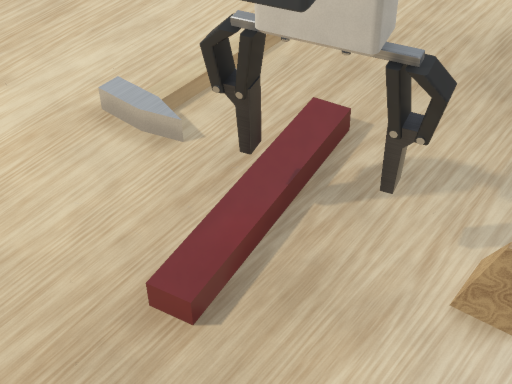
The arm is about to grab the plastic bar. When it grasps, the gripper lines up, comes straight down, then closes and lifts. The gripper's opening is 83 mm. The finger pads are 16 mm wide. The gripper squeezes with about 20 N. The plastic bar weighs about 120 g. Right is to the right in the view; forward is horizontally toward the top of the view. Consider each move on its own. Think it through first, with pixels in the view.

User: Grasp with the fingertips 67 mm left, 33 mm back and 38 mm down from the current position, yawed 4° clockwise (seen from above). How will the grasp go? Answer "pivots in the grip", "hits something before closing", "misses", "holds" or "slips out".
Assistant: Open fingertips: [153, 226] and [269, 272]
Their height above the table: 13 mm
Way in: clear.
The fingers overlap it by 6 mm from their tips.
Width at the pads: 31 mm
Once gripped, the pads press on it head-on.
Weight: about 120 g
Center of mass: [261, 196], 61 mm horizontally from the middle of where it's gripped
The pads can hold that.
Answer: holds

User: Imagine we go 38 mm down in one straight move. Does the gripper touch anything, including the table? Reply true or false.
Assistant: Path of the gripper's tip: [318, 164] to [316, 210]
Height above the table: 52 mm to 14 mm
After 32 mm, a finger hits the plastic bar at [251, 193].
Answer: true

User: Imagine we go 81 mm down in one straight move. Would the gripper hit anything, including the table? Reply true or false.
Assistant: Path of the gripper's tip: [318, 164] to [313, 257]
Height above the table: 52 mm to -30 mm
After 33 mm, a finger hits the plastic bar at [251, 193].
Answer: true

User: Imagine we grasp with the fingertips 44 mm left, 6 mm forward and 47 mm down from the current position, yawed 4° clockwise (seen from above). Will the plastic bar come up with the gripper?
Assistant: Open fingertips: [194, 195] and [305, 235]
Their height above the table: 5 mm
Way in: clear.
The fingers overlap it by 15 mm from their tips.
Width at the pads: 30 mm
Once gripped, the pads press on it head-on.
Weight: about 120 g
Center of mass: [261, 196], 15 mm horizontally from the middle of where it's gripped
The pads can hold that.
Answer: Yes.

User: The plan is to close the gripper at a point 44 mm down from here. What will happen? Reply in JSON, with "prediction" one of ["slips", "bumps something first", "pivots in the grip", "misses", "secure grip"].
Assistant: Open fingertips: [257, 199] and [377, 235]
Their height above the table: 8 mm
Way in: a finger hits the plastic bar at [251, 193].
Answer: {"prediction": "bumps something first"}

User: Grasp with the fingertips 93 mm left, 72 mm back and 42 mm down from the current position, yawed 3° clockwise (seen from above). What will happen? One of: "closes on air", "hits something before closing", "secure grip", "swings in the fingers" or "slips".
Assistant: Open fingertips: [103, 277] and [224, 327]
Their height above the table: 10 mm
Way in: clear.
The fingers overlap it by 9 mm from their tips.
Width at the pads: 31 mm
Once gripped, the pads press on it head-on.
Weight: about 120 g
Center of mass: [261, 196], 105 mm horizontally from the middle of where it's gripped
The pads can hold that.
Answer: secure grip

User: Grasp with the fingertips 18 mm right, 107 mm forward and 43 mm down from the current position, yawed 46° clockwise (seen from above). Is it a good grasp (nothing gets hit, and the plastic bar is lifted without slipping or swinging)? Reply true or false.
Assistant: Open fingertips: [311, 89] and [354, 150]
Their height above the table: 8 mm
Way in: clear.
The fingers overlap it by 11 mm from their tips.
They meet a corner or a slope.
That's too steep for friction to hold.
Answer: false

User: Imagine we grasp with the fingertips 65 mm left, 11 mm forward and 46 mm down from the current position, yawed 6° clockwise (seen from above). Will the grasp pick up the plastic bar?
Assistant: Open fingertips: [165, 187] and [271, 230]
Their height above the table: 6 mm
Way in: clear.
The fingers overlap it by 14 mm from their tips.
Width at the pads: 32 mm
Once gripped, the pads press on it about 5° from head-on.
Weight: about 120 g
Center of mass: [261, 196], 22 mm horizontally from the middle of where it's gripped
The pads can hold that.
Answer: Yes
